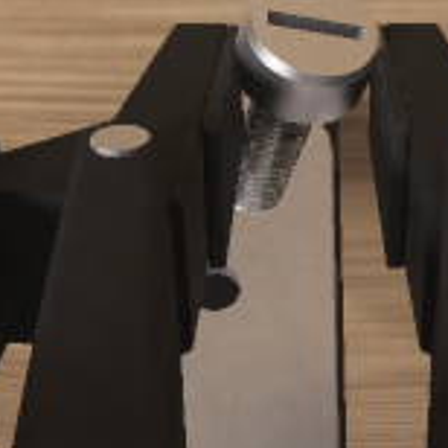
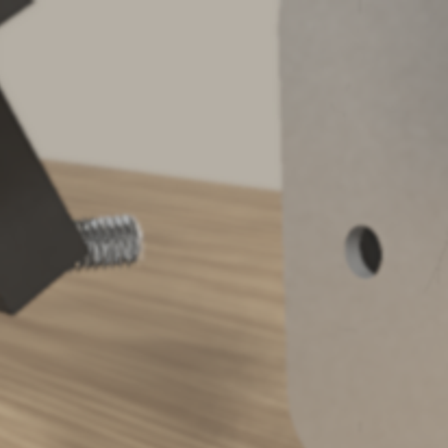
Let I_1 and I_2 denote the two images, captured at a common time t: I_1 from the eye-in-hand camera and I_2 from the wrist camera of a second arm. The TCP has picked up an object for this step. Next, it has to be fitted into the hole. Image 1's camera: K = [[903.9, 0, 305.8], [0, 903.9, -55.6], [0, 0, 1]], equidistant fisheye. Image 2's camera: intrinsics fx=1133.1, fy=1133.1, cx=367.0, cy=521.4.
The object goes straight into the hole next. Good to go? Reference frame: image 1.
Not yet. Swing the object's tail end 13.8 degrees to the left and 2.8 degrees further from the camera, pivoting on its tip. Shift the object 7.7 mm to the left and 7.1 mm further from the camera. Then slide it straight in.
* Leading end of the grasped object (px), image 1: (252, 189)
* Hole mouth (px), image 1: (214, 287)
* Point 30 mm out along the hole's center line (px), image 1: (197, 196)
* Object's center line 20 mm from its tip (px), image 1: (286, 100)
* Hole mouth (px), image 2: (363, 252)
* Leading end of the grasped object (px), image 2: (133, 241)
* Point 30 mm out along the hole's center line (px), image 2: (229, 276)
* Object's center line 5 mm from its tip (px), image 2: (102, 243)
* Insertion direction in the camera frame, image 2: [0.69, -0.29, 0.66]
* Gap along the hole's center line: 41.1 mm
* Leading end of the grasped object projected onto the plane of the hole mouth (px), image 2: (327, 212)
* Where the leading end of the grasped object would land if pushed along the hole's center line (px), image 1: (264, 317)
